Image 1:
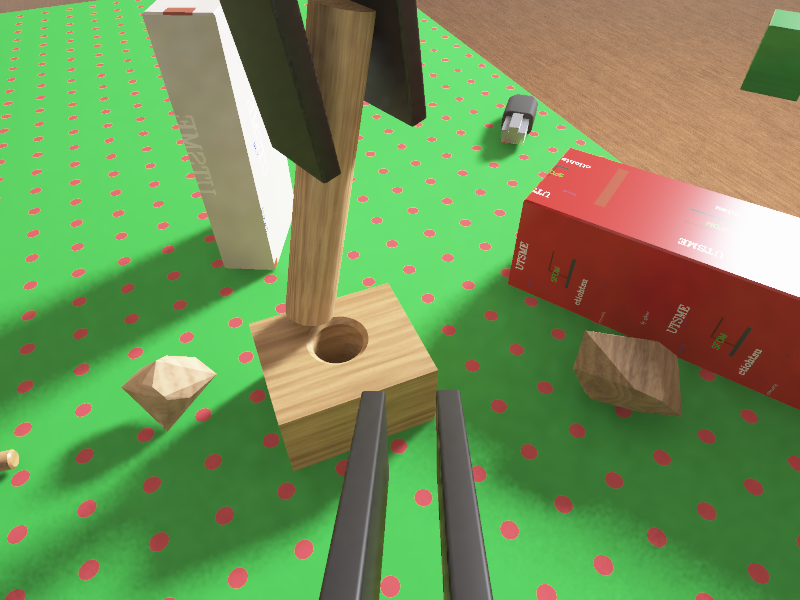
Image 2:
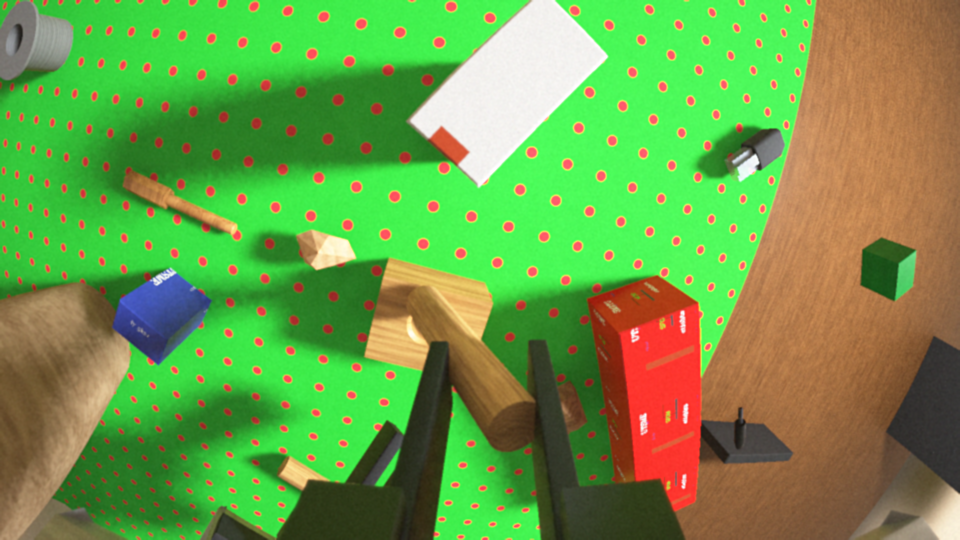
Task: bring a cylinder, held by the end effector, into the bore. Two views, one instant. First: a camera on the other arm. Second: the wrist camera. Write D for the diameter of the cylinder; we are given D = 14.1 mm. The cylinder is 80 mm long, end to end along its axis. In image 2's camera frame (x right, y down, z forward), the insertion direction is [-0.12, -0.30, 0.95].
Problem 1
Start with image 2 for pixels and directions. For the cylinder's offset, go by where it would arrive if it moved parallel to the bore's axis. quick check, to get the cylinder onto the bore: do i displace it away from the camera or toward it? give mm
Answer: away from the camera, 11 mm
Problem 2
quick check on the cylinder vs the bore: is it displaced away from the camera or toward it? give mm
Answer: toward the camera, 11 mm
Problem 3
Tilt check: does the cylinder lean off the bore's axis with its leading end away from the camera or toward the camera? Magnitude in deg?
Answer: away, 1°
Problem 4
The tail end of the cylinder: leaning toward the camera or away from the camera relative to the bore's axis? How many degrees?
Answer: toward, 1°
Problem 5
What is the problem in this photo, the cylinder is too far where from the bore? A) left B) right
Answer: A
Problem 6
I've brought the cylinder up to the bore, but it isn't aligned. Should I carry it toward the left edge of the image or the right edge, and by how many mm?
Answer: The right edge, 2 mm
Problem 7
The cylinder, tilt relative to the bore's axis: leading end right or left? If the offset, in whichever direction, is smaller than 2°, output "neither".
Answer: left
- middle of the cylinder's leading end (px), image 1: x=309, y=310
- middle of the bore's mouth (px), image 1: x=337, y=339
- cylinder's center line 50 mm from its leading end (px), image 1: x=327, y=146
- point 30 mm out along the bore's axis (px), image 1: x=326, y=261
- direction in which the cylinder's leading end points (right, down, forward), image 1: [-0.18, 0.79, 0.58]
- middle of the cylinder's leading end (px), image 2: x=424, y=302
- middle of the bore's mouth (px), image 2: x=428, y=326
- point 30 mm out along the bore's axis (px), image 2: x=429, y=363
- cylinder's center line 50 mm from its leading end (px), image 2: x=469, y=364
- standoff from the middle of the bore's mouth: 4 mm
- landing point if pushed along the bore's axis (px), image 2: x=424, y=299
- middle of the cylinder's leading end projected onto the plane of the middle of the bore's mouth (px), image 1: x=311, y=318
